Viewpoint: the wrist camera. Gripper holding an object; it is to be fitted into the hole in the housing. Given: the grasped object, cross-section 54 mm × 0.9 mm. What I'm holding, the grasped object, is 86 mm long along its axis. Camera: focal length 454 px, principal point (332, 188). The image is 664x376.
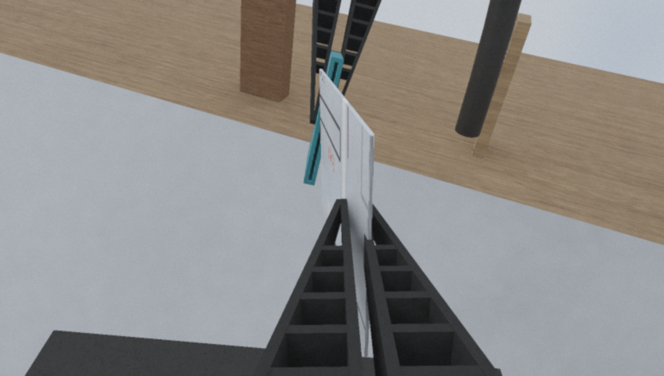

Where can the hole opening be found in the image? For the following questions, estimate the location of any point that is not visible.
(322, 124)
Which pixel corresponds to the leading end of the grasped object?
(321, 140)
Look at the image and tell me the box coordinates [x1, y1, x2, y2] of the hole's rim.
[308, 64, 337, 179]
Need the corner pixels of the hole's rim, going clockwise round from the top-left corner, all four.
(334, 64), (337, 65), (311, 179), (308, 178)
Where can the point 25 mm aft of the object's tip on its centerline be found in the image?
(330, 162)
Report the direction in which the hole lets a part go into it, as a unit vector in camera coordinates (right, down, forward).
[-0.01, -0.35, 0.94]
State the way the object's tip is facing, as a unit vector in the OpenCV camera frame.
[-0.14, -0.38, 0.91]
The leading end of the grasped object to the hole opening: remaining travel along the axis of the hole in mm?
Can't tell exactly from nearly end-on: roughly 15 to 36 mm. A side view would settle it.
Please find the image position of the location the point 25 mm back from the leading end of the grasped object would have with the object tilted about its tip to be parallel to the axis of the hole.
(321, 159)
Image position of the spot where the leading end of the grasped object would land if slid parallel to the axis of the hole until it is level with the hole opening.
(322, 123)
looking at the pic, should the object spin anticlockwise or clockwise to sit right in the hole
clockwise
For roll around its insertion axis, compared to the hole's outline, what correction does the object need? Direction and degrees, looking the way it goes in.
Clockwise 14°
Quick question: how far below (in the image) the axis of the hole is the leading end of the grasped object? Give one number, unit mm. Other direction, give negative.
-0.2
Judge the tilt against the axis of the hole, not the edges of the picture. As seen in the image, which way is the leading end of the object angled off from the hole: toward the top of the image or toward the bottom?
top
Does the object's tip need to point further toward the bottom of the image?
Yes
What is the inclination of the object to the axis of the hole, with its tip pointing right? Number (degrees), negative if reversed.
-7
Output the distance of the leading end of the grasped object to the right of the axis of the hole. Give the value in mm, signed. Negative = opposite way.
0.0
